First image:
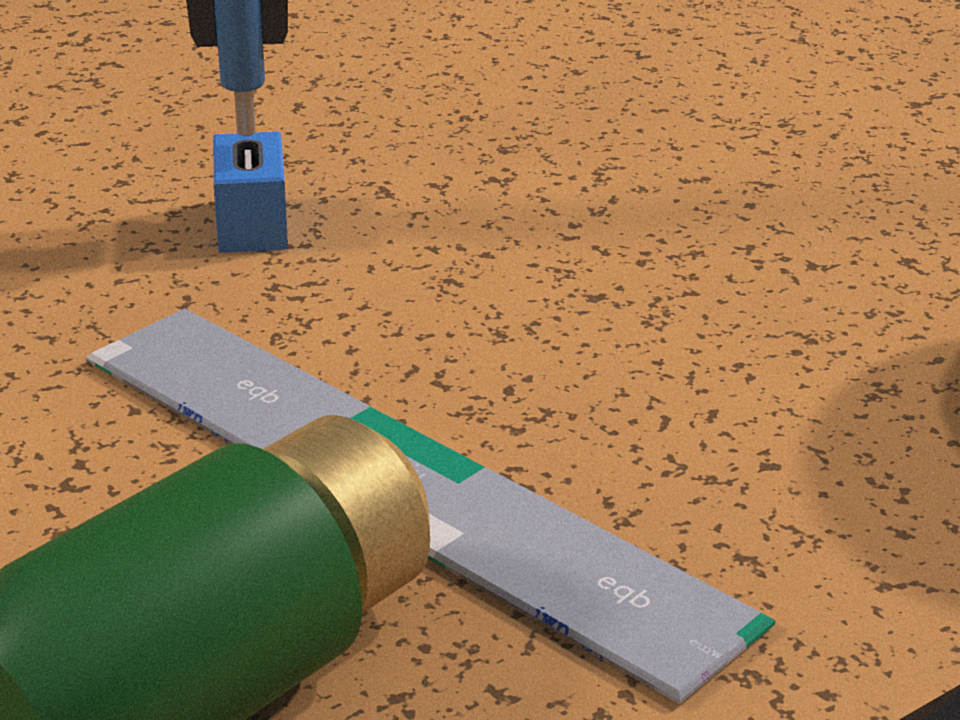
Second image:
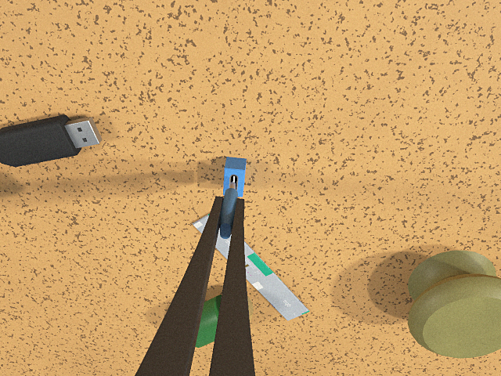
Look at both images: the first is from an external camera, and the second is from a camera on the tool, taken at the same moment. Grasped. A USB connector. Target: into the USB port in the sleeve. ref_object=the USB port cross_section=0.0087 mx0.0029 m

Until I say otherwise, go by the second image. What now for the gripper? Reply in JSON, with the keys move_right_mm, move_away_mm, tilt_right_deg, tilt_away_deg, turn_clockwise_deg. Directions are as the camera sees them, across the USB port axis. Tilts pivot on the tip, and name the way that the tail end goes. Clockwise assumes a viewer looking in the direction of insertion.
{"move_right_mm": 0.0, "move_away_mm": -0.2, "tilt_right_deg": 0, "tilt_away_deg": 0, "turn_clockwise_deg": 0}
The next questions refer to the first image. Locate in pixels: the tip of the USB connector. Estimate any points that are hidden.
(246, 124)
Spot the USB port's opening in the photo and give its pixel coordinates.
(247, 155)
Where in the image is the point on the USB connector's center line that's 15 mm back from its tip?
(238, 17)
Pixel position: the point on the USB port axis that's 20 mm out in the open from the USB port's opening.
(238, 14)
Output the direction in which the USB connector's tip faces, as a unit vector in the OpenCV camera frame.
[0.00, 0.85, 0.53]
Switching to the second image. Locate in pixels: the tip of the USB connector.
(232, 189)
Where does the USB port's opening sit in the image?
(233, 183)
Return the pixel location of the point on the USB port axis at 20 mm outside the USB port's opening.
(229, 209)
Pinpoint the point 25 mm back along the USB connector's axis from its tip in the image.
(226, 223)
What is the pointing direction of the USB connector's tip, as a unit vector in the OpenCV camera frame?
[0.06, -0.56, 0.83]
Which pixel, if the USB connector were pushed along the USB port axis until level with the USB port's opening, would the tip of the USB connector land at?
(233, 183)
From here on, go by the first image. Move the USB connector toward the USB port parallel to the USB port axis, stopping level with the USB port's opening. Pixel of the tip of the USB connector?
(248, 155)
